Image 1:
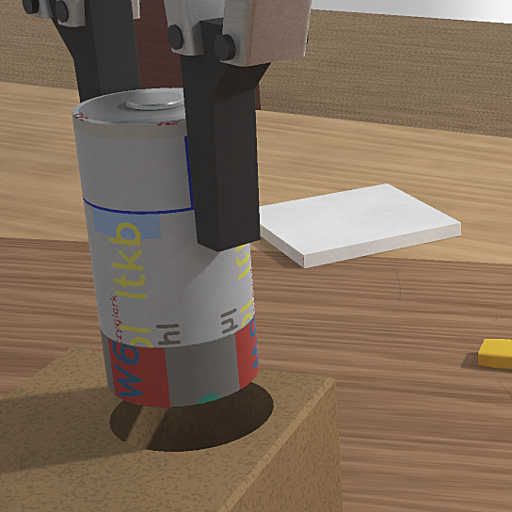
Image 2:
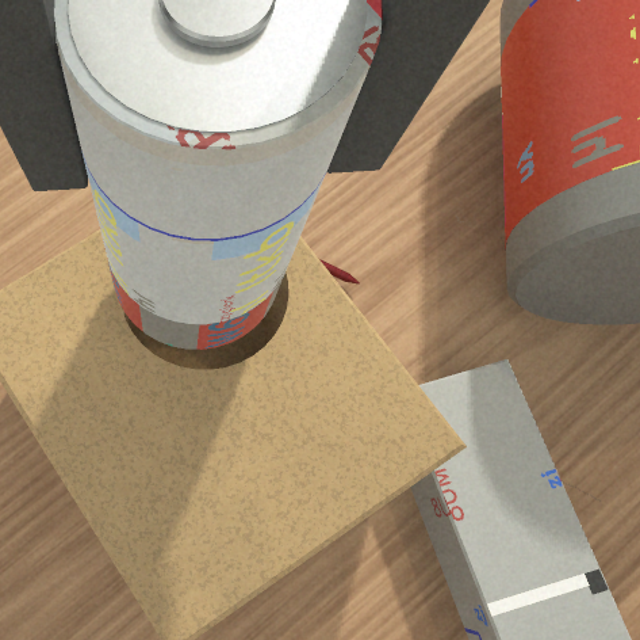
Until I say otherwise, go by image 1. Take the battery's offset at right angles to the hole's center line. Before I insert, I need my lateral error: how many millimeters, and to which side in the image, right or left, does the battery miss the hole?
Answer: 1.0 mm, left

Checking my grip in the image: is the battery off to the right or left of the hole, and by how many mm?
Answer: Left, 1.0 mm

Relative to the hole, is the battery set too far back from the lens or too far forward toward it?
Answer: Too far back from the lens, 1.8 mm.
